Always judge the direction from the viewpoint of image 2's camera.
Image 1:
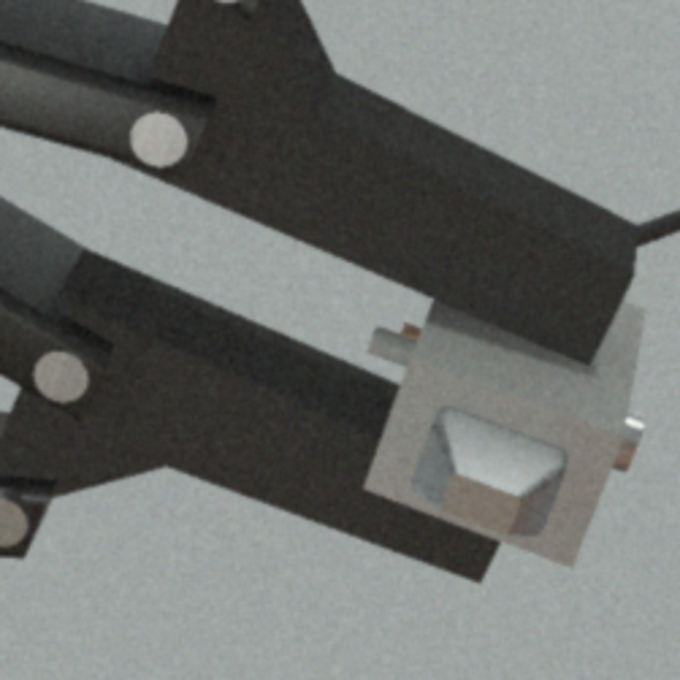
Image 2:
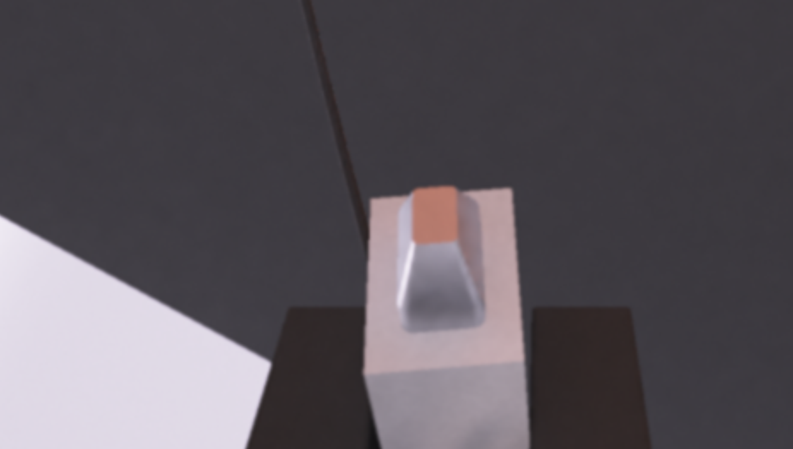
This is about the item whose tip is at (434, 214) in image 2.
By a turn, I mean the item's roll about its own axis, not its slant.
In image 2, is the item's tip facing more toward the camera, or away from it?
Toward

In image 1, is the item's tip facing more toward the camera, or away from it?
Toward

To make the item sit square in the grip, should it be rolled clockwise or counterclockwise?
Clockwise

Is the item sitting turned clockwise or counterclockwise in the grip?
Counterclockwise
